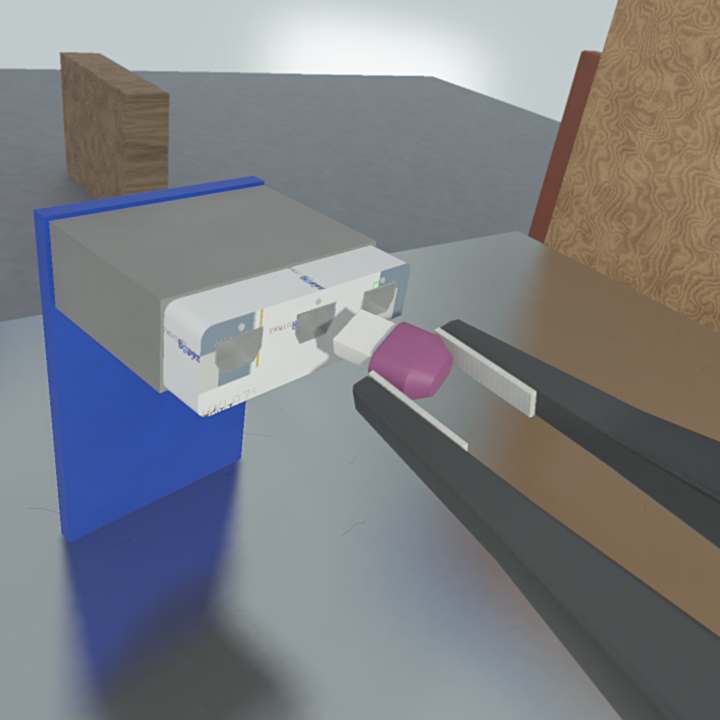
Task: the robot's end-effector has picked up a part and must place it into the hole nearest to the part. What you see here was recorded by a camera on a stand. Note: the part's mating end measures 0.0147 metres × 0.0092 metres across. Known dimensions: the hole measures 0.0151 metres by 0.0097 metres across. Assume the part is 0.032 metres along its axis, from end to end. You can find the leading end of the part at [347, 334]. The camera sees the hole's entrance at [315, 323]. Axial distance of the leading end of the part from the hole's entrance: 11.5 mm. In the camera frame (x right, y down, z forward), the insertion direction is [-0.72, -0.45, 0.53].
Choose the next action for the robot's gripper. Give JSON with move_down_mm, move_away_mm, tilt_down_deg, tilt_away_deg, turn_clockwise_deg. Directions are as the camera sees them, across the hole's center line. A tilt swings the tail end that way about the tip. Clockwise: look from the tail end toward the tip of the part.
{"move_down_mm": 2.1, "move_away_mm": -1.0, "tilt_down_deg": 7, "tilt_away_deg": -9, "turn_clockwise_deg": 19}
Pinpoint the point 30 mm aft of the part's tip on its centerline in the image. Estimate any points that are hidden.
[436, 374]
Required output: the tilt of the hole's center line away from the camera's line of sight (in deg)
54°
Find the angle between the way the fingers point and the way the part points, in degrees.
19°
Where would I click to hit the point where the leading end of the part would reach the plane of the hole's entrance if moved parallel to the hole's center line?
[320, 318]
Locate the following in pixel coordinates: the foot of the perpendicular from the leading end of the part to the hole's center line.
[341, 340]
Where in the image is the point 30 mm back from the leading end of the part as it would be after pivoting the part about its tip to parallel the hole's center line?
[425, 382]
